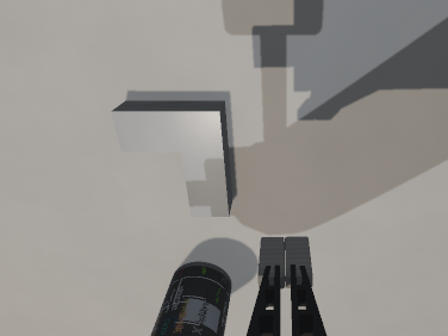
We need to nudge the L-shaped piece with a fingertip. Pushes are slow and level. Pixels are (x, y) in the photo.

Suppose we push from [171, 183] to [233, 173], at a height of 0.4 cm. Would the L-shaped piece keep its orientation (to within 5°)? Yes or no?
No

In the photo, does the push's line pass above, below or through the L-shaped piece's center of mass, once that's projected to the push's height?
Below it

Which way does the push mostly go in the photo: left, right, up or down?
right
